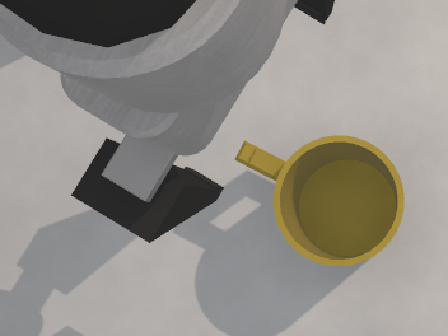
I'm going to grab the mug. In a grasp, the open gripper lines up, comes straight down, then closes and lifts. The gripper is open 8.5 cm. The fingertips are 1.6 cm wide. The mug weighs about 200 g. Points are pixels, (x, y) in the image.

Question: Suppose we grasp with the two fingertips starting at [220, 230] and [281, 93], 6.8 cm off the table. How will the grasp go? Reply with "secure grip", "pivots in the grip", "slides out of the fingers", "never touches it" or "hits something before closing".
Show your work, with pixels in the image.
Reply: Way in: clear.
The fingers overlap it by 1.5 cm from their tips.
Width at the pads: 1.1 cm
Once gripped, the pads press on it head-on.
Weight: about 200 g
Center of mass: [334, 200], 5.0 cm horizontally from the middle of where it's gripped
The pads can hold that.
Answer: secure grip
